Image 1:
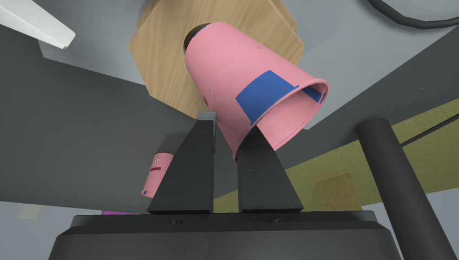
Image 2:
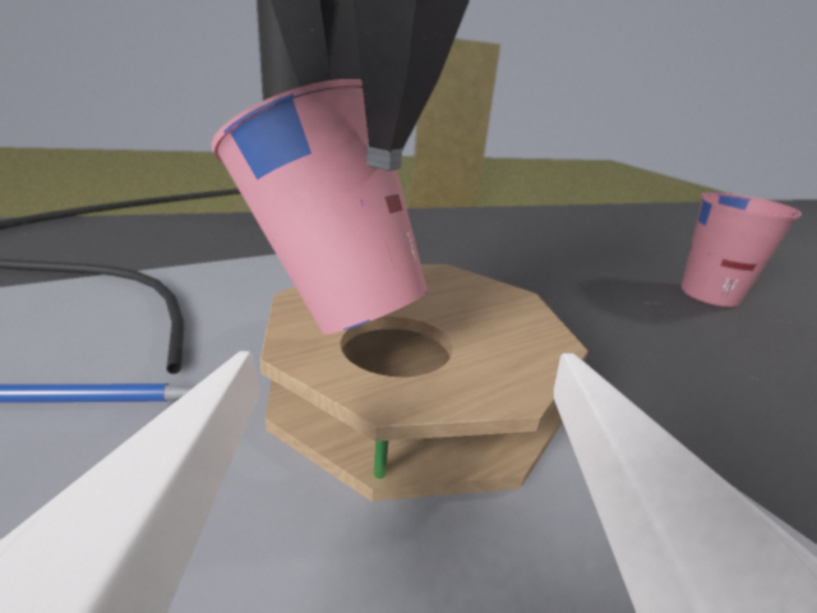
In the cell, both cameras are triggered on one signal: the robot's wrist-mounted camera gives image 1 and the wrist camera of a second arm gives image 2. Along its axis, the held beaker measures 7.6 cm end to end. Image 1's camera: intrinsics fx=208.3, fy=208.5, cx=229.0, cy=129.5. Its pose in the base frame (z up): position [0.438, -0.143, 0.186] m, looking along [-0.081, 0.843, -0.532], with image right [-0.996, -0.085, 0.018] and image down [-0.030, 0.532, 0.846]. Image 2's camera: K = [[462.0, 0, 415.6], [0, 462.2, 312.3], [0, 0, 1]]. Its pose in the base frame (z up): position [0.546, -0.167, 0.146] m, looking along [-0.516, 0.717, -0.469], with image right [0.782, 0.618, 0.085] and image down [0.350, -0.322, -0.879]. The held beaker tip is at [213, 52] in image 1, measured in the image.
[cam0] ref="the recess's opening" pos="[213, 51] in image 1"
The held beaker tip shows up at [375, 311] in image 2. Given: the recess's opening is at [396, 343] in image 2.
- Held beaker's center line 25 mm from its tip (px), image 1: [232, 73]
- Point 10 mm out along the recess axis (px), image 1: [213, 59]
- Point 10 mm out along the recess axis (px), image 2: [398, 324]
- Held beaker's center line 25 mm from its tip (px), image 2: [351, 252]
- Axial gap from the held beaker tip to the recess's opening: 21.8 mm
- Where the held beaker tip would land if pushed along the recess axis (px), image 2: [372, 357]
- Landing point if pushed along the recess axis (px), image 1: [213, 34]
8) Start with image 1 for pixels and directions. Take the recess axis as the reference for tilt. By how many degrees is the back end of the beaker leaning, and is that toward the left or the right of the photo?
32°, toward the right.
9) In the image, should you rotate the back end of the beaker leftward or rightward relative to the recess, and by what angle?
Leftward, 32°
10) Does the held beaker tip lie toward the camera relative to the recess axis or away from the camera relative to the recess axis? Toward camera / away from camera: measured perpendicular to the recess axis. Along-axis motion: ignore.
Toward
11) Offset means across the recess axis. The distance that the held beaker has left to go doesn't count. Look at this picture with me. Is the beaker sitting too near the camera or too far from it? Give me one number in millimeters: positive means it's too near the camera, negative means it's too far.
+15.5 mm
